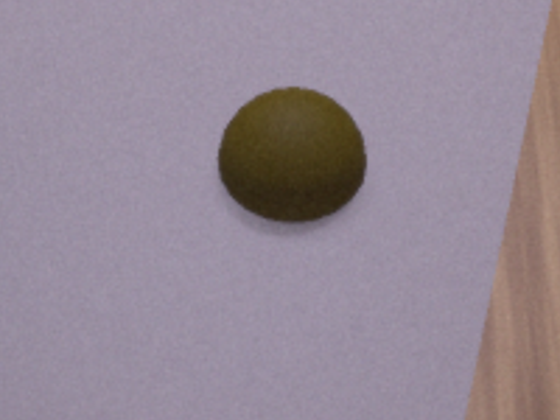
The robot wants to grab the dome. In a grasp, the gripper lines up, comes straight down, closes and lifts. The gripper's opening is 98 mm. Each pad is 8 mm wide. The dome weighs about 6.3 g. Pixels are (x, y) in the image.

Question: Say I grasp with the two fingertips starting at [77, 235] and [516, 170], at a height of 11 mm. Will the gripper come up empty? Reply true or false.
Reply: true
